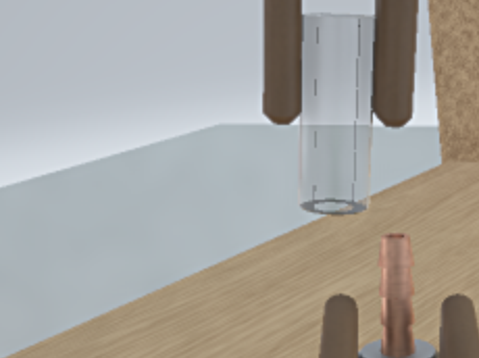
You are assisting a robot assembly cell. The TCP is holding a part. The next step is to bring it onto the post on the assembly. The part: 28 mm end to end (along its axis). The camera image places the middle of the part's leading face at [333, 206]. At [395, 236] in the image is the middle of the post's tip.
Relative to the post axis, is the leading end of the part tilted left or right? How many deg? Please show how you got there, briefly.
Leading end at [333, 206]
20 mm back along its center line: [337, 72]
If it were straight, that would be at [327, 72]
The difference has a component of 9.5 px right
At about 6.89 px/mm, that's 9.5 / 6.89 = 1.4 mm
Its tail end leans asin(1.4 / 20) = 4° that way, so its leading end points left
=> left, 4°
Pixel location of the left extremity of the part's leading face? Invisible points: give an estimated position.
[298, 205]
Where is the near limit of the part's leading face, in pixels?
[332, 215]
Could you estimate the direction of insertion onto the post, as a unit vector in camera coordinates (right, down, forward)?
[0.03, 0.95, 0.33]
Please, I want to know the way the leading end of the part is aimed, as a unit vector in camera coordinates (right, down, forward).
[-0.04, 0.94, 0.33]
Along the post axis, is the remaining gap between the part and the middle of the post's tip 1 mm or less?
no
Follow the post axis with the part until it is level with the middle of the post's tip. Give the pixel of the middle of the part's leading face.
[335, 240]
